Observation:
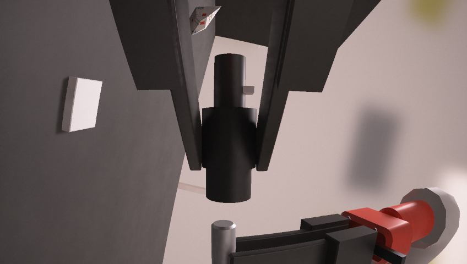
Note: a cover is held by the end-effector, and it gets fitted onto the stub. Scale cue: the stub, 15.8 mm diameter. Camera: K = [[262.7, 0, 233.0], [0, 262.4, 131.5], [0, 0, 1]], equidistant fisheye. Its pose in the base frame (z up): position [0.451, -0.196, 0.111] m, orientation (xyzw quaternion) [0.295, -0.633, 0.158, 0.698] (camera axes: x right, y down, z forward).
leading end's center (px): (228,196)
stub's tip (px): (223,223)
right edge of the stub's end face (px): (233,223)
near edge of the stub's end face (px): (223,226)
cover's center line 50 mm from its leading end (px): (229,115)
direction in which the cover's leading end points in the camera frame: [-0.01, 1.00, 0.02]
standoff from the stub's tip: 18.3 mm
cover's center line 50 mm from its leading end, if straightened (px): (229,115)
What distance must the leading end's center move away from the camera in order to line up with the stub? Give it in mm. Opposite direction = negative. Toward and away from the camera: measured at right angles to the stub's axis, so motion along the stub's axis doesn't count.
1.6
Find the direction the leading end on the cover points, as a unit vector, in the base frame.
[-0.61, 0.76, 0.20]
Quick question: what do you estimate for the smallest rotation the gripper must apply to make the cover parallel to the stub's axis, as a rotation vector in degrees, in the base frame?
[0, 0, 0]
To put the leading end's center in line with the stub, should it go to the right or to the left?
left
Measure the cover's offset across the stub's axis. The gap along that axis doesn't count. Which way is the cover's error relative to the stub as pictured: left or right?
Right
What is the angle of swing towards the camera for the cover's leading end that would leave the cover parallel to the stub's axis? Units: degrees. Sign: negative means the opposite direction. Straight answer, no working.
0
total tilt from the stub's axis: 0°
